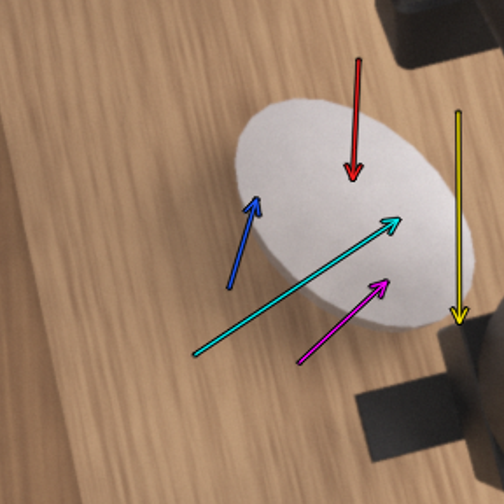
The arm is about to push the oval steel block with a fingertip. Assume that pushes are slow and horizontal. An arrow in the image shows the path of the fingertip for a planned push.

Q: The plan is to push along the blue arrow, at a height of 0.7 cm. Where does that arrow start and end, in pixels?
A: From (229, 288) to (256, 199)

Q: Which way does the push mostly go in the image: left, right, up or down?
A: up

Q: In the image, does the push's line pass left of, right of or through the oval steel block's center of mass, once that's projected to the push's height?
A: Left of it

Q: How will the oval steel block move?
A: It slides, and turns clockwise by about 20° (seen from above).
